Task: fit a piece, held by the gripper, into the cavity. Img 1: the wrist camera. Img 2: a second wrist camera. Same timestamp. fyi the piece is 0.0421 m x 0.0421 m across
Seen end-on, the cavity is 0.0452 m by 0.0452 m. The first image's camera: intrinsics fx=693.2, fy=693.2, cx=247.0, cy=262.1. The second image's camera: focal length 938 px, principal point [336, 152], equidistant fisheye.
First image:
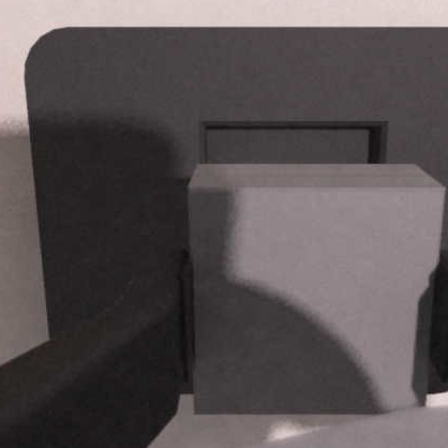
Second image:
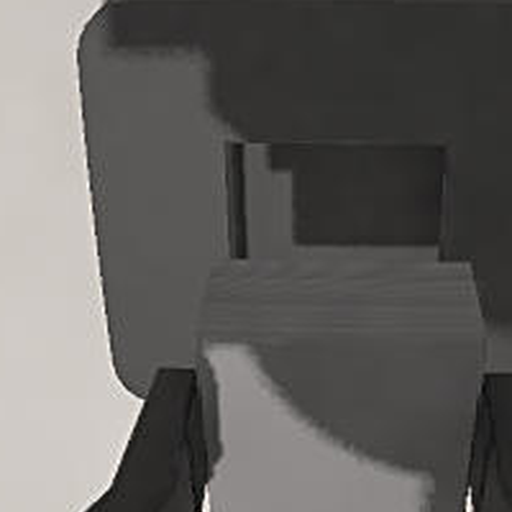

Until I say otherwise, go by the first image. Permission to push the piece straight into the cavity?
Yes. It's lined up and straight, so slide it straight in.
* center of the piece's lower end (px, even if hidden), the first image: [302, 266]
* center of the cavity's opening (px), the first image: [291, 213]
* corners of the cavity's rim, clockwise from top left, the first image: [204, 126], [382, 126], [372, 293], [207, 293]
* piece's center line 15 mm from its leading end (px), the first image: [309, 292]
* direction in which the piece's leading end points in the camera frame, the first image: [0.00, -0.31, 0.95]
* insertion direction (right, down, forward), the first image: [0.00, -0.31, 0.95]
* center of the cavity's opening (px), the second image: [339, 243]
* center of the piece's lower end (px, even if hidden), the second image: [339, 362]
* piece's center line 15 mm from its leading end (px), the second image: [338, 417]
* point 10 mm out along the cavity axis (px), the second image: [339, 267]
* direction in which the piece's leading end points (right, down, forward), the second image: [0.01, -0.40, 0.91]
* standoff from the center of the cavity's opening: 43.4 mm
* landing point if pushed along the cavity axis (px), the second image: [341, 241]
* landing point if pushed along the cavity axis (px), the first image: [290, 214]

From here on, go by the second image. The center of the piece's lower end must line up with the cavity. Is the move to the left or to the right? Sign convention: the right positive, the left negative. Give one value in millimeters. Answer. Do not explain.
-0.3
